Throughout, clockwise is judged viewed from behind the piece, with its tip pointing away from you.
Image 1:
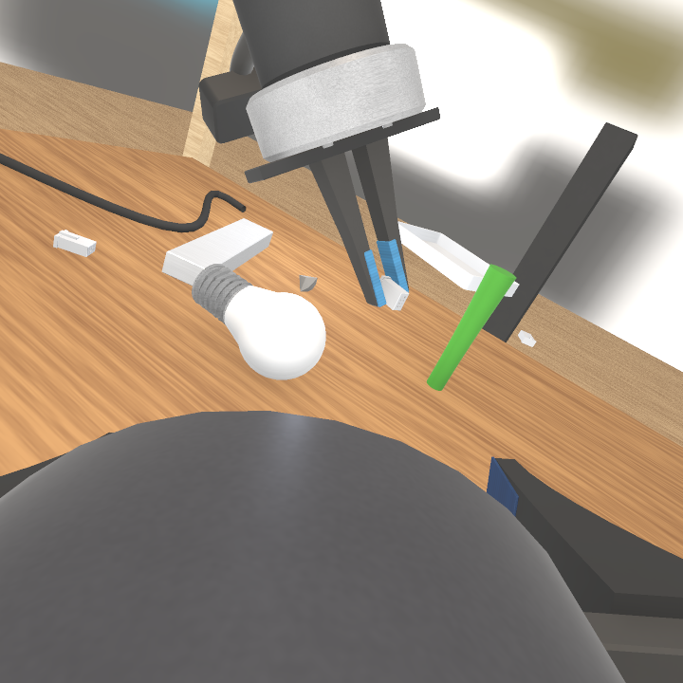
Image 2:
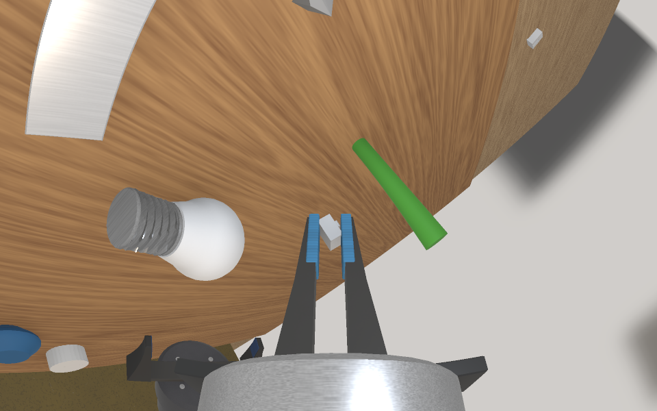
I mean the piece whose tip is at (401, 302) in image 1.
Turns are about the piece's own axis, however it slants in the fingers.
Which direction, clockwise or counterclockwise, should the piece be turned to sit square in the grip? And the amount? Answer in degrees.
clockwise, 31°
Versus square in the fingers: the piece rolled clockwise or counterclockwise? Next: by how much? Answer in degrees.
counterclockwise, 31°
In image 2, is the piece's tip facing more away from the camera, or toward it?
away
